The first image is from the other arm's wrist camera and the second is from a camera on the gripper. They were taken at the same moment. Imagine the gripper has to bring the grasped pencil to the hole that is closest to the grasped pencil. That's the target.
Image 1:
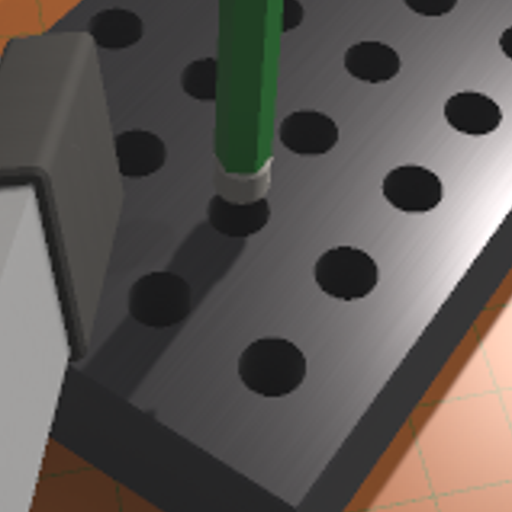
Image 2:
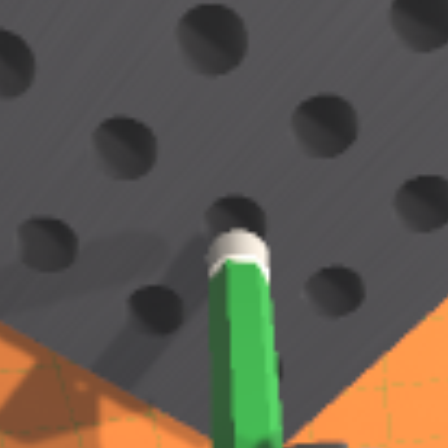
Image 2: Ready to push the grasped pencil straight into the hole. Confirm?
Yes. It's lined up and straight, so slide it straight in.
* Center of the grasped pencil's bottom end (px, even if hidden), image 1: (241, 185)
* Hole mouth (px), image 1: (238, 211)
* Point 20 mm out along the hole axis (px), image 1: (242, 143)
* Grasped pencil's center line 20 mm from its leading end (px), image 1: (245, 113)
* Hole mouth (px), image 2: (234, 224)
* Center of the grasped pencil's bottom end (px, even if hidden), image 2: (237, 252)
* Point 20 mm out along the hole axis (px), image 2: (238, 292)
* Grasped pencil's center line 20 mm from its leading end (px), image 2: (241, 324)
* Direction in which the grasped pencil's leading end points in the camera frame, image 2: [-0.05, -0.69, 0.73]
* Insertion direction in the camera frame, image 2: [-0.05, -0.69, 0.73]
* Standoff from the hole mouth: 8.3 mm
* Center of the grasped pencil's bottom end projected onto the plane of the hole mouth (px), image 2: (235, 226)
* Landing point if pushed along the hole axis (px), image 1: (239, 212)
